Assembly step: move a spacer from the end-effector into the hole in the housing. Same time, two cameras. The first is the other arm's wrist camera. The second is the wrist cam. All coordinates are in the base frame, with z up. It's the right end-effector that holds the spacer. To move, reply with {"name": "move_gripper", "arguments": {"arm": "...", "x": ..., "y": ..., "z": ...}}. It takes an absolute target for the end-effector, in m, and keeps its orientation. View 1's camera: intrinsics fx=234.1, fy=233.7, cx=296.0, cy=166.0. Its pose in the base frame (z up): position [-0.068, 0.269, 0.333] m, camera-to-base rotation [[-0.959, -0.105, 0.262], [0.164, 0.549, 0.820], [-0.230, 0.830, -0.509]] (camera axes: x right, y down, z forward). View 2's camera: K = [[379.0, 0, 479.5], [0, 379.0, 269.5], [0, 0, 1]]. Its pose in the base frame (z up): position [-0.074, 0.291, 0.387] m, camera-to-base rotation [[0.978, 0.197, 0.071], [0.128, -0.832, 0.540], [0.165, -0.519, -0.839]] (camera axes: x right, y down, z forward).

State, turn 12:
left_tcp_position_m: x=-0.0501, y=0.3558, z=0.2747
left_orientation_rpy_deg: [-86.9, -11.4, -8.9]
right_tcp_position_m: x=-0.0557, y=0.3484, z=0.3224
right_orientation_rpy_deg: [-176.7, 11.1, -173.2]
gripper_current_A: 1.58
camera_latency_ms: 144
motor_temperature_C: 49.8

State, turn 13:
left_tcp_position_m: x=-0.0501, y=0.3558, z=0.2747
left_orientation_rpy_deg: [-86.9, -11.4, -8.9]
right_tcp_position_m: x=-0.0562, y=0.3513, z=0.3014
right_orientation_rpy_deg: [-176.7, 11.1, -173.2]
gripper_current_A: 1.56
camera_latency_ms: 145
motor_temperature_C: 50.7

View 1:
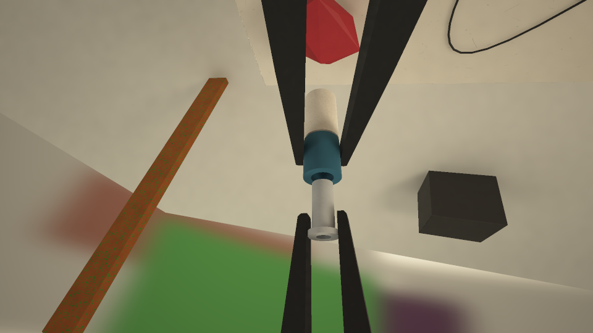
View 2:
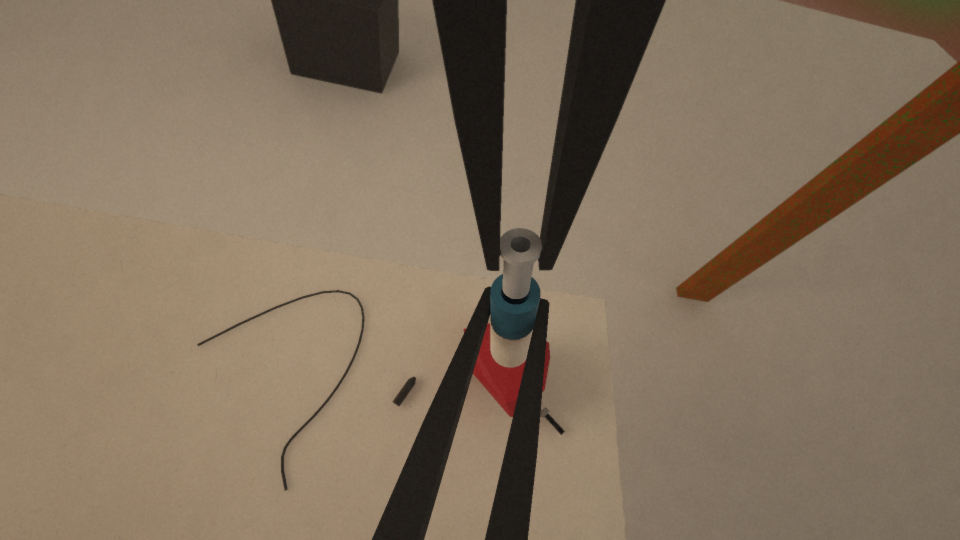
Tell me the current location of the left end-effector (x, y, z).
x=-0.0501, y=0.3558, z=0.2747
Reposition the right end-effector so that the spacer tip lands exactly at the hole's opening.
{"name": "move_gripper", "arguments": {"arm": "right", "x": -0.0557, "y": 0.3514, "z": 0.2986}}
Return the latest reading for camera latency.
145 ms
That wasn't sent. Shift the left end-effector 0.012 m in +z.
{"name": "move_gripper", "arguments": {"arm": "left", "x": -0.0501, "y": 0.3558, "z": 0.2867}}
